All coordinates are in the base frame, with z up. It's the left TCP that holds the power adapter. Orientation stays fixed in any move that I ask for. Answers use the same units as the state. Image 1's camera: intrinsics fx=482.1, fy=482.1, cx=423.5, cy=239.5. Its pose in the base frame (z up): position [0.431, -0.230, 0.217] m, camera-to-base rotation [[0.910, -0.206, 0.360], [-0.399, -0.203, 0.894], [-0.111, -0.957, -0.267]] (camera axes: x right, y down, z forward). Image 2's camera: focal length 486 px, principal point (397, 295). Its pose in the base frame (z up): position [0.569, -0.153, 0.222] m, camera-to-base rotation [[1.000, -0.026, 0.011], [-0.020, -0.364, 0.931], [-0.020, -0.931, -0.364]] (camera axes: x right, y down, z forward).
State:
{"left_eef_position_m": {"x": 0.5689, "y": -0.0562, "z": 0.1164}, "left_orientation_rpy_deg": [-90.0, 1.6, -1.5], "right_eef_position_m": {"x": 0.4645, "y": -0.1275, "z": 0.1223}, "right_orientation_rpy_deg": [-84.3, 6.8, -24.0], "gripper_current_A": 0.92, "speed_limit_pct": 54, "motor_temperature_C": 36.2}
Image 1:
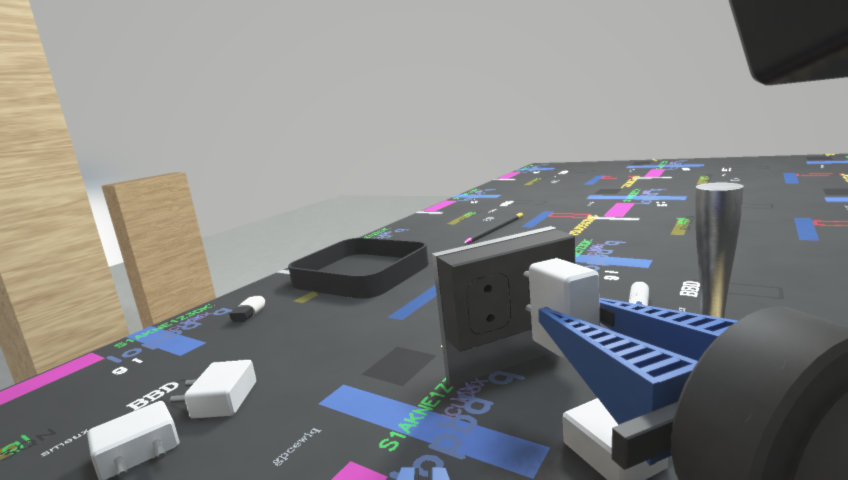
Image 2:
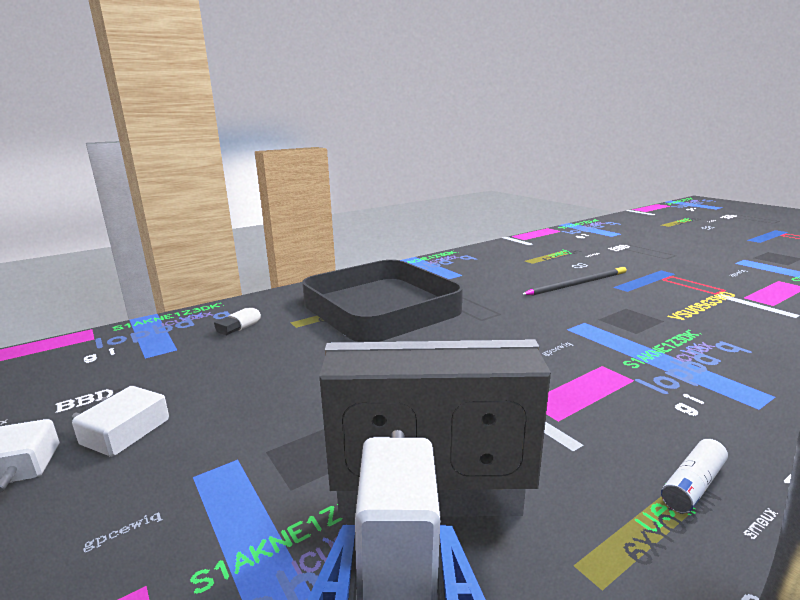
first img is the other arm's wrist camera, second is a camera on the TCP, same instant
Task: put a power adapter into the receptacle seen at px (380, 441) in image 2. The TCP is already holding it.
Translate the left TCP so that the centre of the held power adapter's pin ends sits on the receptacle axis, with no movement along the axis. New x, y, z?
{"x": 0.5616, "y": -0.0560, "z": 0.1002}
